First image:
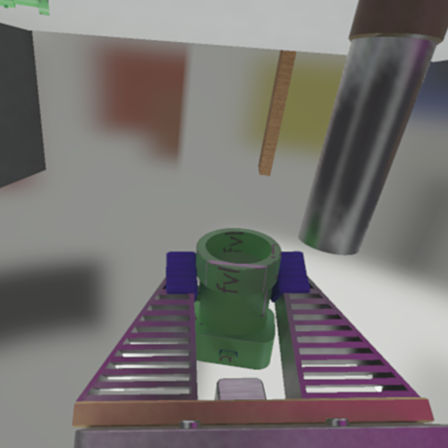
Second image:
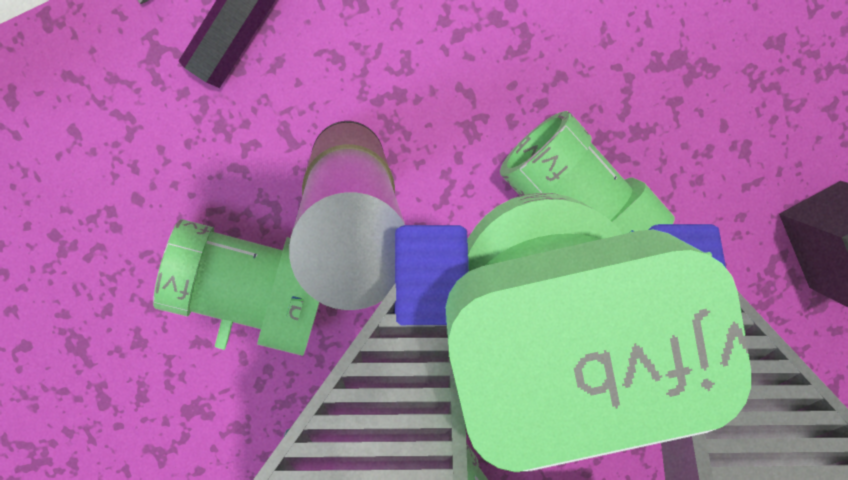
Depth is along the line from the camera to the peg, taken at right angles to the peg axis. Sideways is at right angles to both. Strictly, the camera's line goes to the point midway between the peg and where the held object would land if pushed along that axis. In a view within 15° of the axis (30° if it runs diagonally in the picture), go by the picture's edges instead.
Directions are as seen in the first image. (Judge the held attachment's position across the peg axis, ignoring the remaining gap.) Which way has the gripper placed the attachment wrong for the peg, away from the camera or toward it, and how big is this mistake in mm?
Toward the camera, 15.2 mm.

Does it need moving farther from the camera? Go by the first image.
Yes.

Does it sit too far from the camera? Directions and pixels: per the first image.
No.

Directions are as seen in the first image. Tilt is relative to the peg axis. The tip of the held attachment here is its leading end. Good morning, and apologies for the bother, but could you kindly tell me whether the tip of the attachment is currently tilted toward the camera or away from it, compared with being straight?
Toward

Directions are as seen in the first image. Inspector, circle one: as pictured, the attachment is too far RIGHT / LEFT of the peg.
Left

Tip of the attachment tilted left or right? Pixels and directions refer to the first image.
Left

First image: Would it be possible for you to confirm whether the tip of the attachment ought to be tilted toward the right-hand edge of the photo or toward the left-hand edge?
It ought to be tilted toward the right-hand edge.

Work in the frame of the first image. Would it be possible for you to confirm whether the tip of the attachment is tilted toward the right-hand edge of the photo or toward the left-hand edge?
It is tilted toward the left-hand edge.
